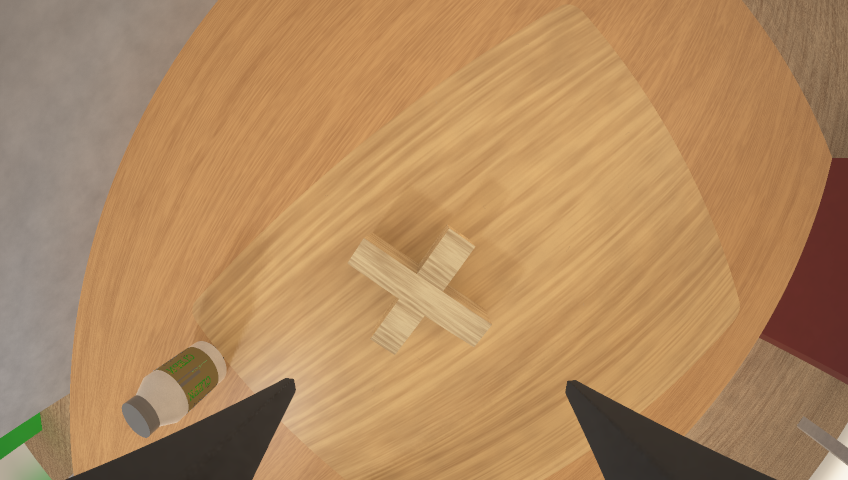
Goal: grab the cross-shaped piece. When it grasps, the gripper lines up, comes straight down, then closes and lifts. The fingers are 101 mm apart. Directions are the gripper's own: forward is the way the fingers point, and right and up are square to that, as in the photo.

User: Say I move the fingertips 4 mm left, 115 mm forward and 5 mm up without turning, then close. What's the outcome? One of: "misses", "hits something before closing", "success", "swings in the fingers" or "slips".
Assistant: success
